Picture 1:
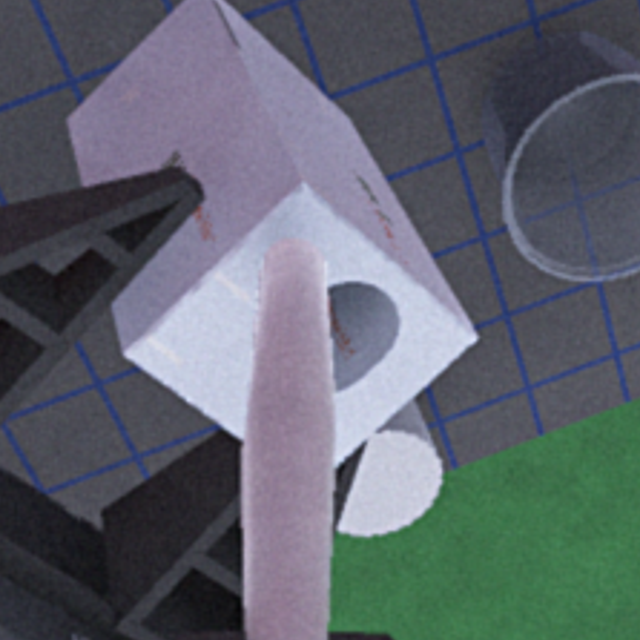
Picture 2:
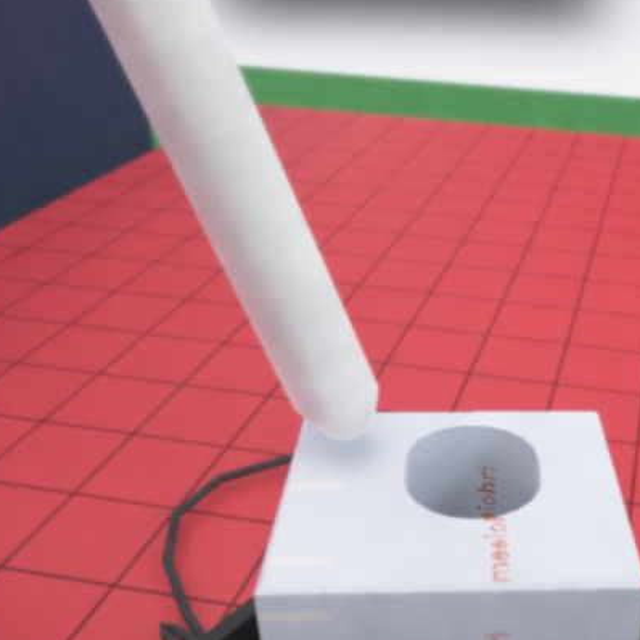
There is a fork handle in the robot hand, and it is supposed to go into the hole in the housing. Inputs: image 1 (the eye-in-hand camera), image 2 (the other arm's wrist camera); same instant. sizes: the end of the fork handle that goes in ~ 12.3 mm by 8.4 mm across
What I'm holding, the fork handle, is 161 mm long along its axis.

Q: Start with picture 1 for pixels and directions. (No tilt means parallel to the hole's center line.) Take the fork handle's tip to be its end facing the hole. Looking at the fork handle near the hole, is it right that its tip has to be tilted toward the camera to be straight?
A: Yes

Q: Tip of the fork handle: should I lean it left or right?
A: Left.

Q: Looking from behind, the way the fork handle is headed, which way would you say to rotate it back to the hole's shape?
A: Clockwise.

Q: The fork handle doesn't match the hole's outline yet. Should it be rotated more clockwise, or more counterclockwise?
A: It should be rotated more clockwise.

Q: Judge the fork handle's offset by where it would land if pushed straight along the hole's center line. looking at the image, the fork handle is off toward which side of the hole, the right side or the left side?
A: the left side

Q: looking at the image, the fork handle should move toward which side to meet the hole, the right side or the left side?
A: the right side

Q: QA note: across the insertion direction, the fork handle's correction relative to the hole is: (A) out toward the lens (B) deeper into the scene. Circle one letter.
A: B

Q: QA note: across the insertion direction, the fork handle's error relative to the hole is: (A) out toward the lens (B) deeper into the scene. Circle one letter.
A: A

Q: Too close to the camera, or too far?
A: Too close.
